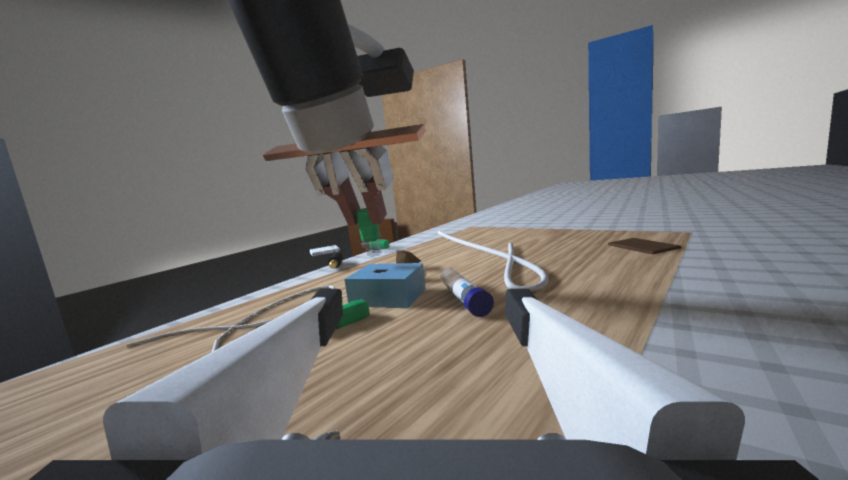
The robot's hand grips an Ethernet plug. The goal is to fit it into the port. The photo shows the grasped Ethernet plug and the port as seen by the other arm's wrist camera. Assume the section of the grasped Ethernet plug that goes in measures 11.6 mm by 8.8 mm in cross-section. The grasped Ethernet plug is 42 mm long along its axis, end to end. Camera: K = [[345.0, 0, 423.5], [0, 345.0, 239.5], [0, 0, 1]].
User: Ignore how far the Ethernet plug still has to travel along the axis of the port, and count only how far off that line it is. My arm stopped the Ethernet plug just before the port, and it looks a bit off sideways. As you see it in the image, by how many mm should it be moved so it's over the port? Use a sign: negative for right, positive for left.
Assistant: -3 mm
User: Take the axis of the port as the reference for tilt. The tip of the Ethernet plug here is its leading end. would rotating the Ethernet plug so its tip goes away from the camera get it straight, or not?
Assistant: no
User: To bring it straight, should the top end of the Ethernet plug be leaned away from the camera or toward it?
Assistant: Lean it 9 degrees away from the camera.
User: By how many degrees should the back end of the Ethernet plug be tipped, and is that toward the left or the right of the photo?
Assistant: 4°, toward the right.
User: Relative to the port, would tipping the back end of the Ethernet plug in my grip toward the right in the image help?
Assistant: Yes
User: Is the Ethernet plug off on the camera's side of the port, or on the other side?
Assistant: the other side
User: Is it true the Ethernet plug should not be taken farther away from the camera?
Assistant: Yes
